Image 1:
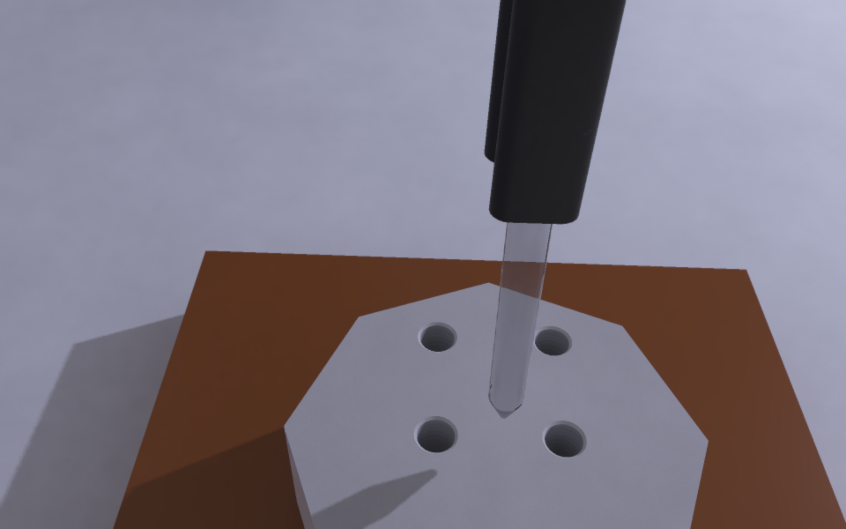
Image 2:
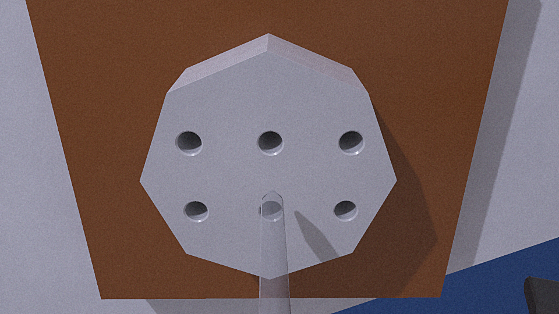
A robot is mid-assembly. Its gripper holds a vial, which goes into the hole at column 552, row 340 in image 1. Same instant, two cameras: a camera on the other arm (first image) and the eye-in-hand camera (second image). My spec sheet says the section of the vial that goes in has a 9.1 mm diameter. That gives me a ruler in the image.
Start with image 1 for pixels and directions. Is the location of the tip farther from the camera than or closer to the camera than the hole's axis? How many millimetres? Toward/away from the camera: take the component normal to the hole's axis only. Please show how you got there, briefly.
Image 1: tip at (503, 414), hole at (552, 340)
Image 2: tip at (272, 191), hole at (189, 143)
Let g be the gap along the axis, d the offset away from image 1's camera, and s the offset to the right in image 1
s ≈ -9.3 mm
In image 1 it looks -21.5 mm out along the axis: 0.67 g + 0.75 d + 0.02 s = -21.5
In image 2 it looks 39.4 mm across the axis (right is positive): -0.97 d - 0.25 s = 39.4
Solving: g = 11.0 mm, d = -38.2 mm
=> 38.2 mm closer
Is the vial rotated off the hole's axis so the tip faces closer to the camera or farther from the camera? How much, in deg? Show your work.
Tip at (503, 414)
50 mm back along its center line: (521, 281)
If it were straight, that would be at (525, 278)
The difference has a component of 3.8 px closer to the camera
At about 3.25 px/mm, that's 3.8 / 3.25 = 1.2 mm
Its rear end leans asin(1.2 / 50) = 1° that way, so its tip points farther from the camera
=> 1° farther
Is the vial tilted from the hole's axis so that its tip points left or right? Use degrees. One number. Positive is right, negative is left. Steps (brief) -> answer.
Tip at (503, 414)
50 mm back along its center line: (521, 281)
If it were straight, that would be at (525, 278)
The difference has a component of 3.4 px left
At about 4.69 px/mm, that's 3.4 / 4.69 = 0.7 mm
Its rear end leans asin(0.7 / 50) = 1° that way, so its tip points right
=> 1
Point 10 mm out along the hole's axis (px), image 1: (557, 318)
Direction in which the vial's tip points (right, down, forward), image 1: [0.00, 0.71, 0.71]
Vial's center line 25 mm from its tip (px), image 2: (272, 227)
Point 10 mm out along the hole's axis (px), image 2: (184, 153)
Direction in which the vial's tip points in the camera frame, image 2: [-0.03, -0.46, 0.89]
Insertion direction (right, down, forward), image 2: [-0.01, -0.44, 0.90]
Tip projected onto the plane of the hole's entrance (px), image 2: (272, 178)
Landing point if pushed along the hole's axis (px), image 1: (499, 438)
